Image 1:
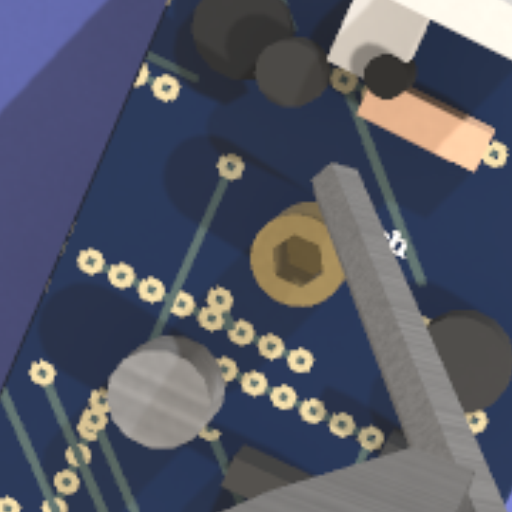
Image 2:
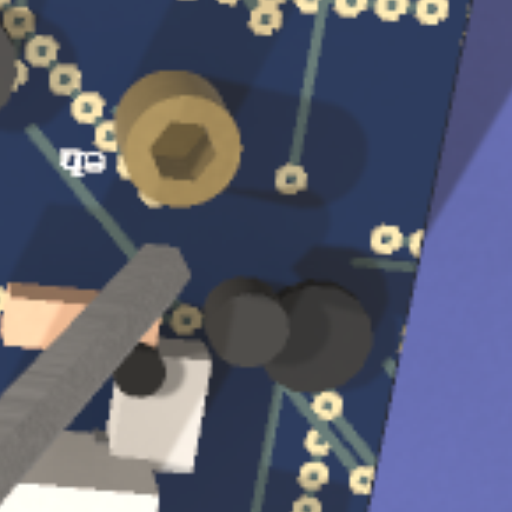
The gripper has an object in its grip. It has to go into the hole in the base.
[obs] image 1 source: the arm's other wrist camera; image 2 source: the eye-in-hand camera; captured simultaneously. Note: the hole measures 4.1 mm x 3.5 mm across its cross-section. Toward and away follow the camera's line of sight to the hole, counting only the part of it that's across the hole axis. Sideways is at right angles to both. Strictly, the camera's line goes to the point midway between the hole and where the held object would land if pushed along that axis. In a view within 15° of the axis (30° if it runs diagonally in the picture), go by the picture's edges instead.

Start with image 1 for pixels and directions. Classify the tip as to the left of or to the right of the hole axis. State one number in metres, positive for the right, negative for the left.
0.004

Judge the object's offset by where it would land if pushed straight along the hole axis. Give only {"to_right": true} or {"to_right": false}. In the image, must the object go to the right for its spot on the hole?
{"to_right": false}

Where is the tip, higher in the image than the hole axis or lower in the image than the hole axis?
higher

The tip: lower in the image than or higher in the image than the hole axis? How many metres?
higher, 0.006 m

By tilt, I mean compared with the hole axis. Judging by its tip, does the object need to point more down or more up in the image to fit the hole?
down

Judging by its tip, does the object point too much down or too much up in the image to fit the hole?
up

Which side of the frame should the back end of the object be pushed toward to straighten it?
Left

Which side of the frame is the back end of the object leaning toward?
Right

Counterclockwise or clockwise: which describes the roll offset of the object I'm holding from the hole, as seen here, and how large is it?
Counterclockwise, 6°.
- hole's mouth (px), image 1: (297, 261)
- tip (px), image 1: (336, 185)
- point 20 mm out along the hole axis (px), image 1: (230, 323)
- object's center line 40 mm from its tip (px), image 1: (437, 431)
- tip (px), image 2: (161, 271)
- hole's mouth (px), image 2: (182, 151)
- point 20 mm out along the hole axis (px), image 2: (237, 268)
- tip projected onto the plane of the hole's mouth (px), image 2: (156, 259)
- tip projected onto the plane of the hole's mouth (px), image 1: (342, 181)
